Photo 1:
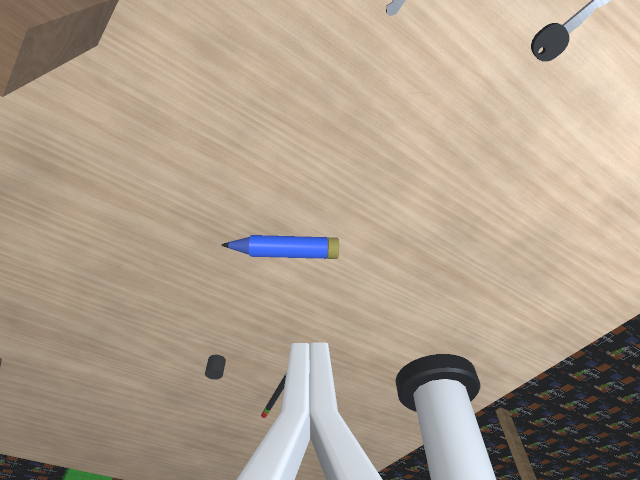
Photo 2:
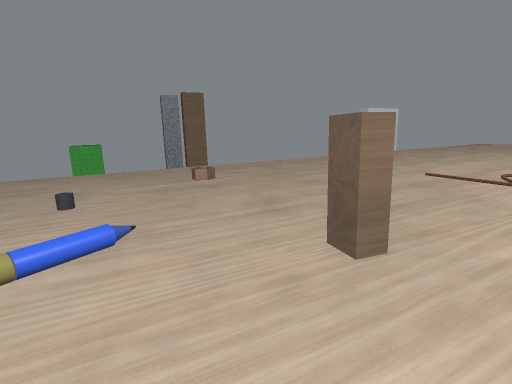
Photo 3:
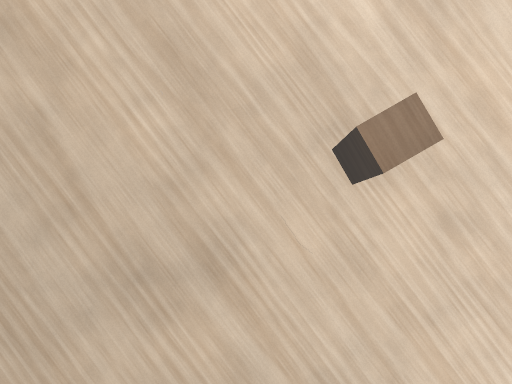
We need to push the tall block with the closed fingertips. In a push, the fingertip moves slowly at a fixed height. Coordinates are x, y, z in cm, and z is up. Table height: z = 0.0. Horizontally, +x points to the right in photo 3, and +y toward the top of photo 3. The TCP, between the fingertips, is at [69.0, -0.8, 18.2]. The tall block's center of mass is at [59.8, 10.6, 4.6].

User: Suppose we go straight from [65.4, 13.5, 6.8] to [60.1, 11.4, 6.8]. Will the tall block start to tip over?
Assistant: Yes.
